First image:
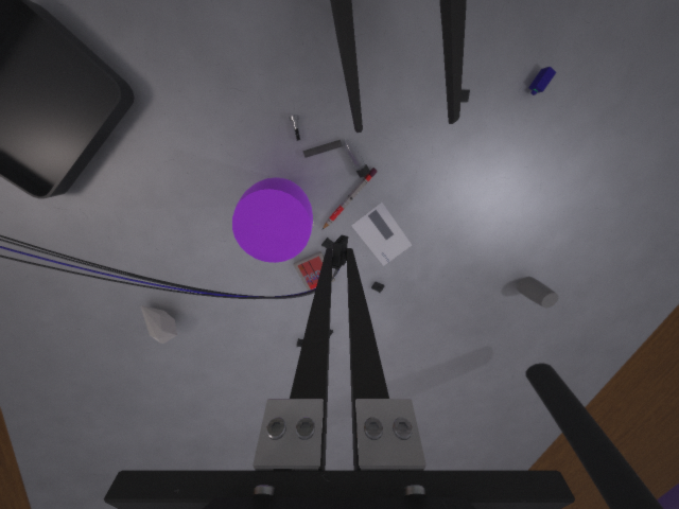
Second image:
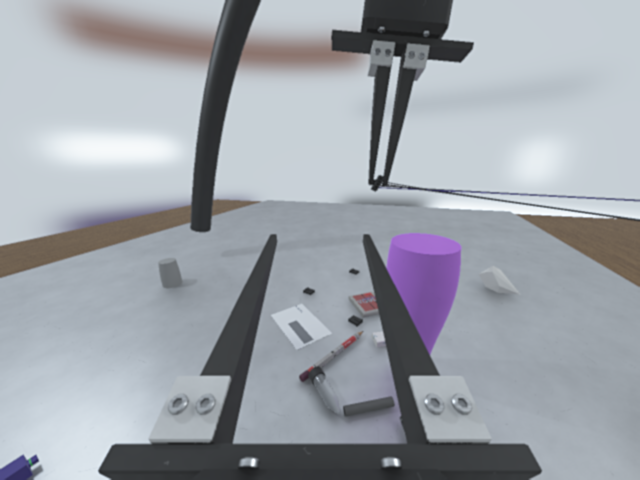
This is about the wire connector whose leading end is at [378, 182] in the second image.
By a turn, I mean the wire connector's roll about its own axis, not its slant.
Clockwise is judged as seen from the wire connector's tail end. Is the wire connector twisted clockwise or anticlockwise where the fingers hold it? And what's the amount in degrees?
Anticlockwise, 21°
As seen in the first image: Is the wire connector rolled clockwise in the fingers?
Yes
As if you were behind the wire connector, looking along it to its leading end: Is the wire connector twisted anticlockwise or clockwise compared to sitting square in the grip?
Anticlockwise
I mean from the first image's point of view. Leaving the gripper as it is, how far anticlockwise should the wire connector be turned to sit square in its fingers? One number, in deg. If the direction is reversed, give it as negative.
21
